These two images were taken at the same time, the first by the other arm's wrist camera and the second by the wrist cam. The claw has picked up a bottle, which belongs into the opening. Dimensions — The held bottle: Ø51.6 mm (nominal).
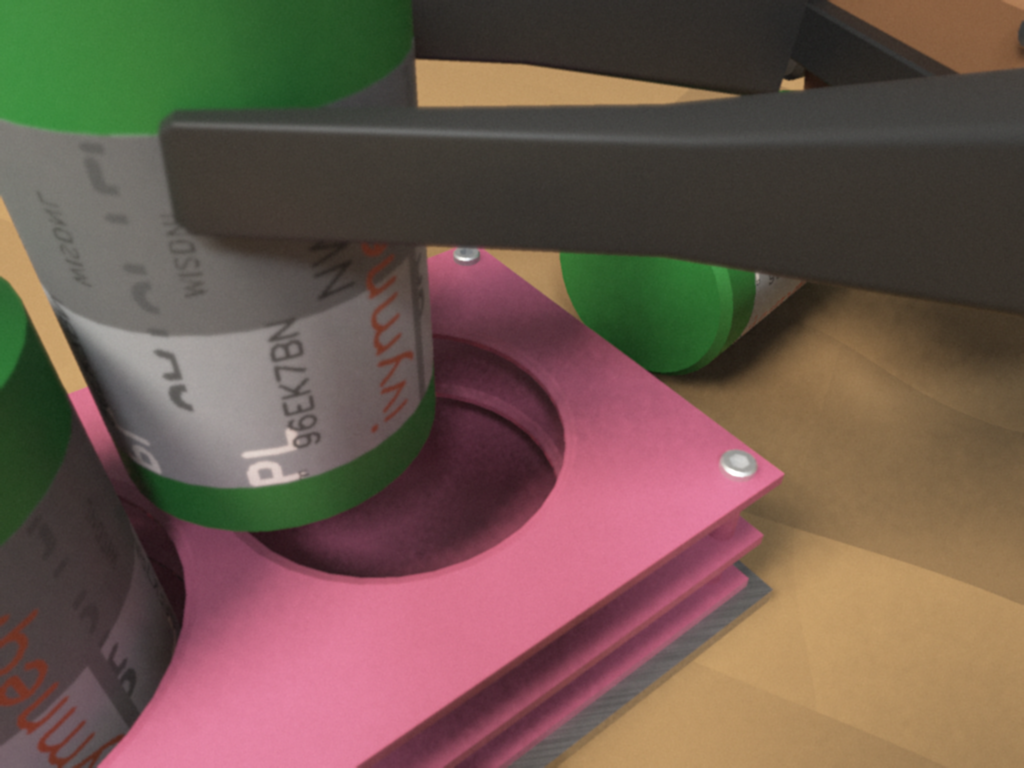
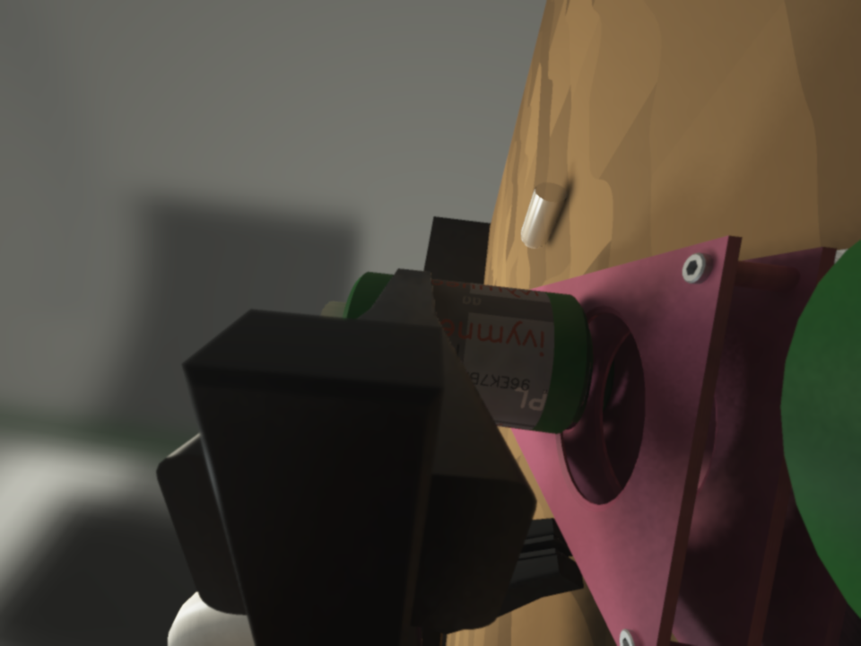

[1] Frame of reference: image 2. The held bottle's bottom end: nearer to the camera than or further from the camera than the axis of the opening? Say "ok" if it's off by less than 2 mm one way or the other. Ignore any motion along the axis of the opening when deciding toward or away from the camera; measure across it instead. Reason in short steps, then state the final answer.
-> Image 2: leading end at (563, 363), opening at (587, 402)
Image 1: leading end at (285, 417), opening at (395, 430)
Let g be the gap along the axis, d the offset away from image 2's camera, and s the offset downward in image 2
s ≈ -12.2 mm
In image 2 it looks 9.2 mm out along the axis: 0.92 g + 0.39 d + 0.02 s = 9.2
In image 1 it looks -18.3 mm across the axis (right is positive): -0.83 d + 0.56 s = -18.3
Solving: g = 4.4 mm, d = 13.8 mm
=> further

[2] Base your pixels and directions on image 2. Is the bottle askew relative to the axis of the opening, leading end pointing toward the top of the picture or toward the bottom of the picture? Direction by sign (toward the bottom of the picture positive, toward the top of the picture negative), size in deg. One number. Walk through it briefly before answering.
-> Leading end at (563, 363)
30 mm back along its center line: (483, 353)
If it were straight, that would be at (483, 351)
The difference has a component of 1.5 px toward the bottom of the picture
At about 2.63 px/mm, that's 1.5 / 2.63 = 0.6 mm
Its tail end leans asin(0.6 / 30) = 1° that way, so its leading end points toward the top of the picture
=> -1
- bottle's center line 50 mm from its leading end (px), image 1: (219, 142)
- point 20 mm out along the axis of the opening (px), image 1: (384, 341)
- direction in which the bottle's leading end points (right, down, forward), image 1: [-0.02, 0.74, 0.67]
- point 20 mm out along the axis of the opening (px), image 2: (526, 392)
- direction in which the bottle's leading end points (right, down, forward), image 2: [0.99, 0.12, -0.06]
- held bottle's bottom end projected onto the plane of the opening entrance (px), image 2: (575, 364)
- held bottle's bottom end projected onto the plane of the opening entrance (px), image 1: (290, 435)

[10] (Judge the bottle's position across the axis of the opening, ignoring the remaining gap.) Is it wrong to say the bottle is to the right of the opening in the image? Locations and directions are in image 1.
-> Yes

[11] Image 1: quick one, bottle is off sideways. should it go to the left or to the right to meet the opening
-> to the right
